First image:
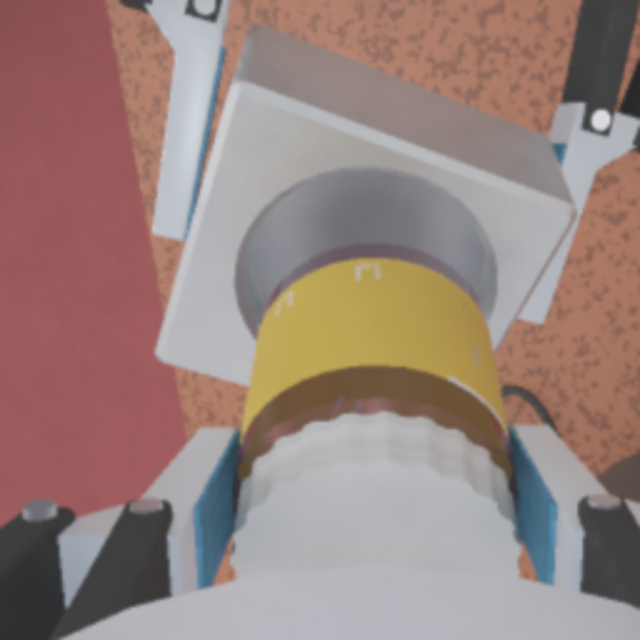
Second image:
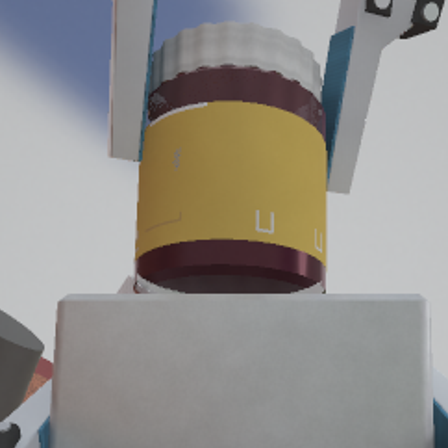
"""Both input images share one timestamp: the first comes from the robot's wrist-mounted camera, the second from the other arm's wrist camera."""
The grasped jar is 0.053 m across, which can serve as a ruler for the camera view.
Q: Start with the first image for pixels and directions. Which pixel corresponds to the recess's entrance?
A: (366, 290)
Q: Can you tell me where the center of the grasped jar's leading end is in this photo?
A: (374, 339)
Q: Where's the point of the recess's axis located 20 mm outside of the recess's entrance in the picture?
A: (366, 341)
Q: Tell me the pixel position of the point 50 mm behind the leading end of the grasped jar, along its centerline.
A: (375, 497)
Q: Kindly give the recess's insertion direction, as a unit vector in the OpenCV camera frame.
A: [-0.01, -0.65, 0.76]
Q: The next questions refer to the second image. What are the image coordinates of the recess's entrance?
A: (242, 329)
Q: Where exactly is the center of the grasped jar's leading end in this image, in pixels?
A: (229, 301)
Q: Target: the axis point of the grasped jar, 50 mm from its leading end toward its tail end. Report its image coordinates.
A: (234, 133)
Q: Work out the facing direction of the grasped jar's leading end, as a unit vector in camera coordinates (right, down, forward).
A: [-0.02, 0.99, -0.16]
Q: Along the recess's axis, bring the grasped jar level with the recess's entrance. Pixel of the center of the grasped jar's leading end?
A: (229, 334)
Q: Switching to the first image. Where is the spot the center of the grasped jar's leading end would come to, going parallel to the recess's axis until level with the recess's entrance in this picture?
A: (373, 316)
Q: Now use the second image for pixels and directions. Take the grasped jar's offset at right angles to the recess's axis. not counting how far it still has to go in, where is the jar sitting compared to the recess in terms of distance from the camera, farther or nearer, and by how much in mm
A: farther, 6.8 mm
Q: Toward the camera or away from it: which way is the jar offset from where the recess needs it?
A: Away
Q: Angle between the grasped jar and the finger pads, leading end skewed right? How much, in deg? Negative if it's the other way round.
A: 0.0
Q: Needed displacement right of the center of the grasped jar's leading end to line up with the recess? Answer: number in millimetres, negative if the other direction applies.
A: 3.7
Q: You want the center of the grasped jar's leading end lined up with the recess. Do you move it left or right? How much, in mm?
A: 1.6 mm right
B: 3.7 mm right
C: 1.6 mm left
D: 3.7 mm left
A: B
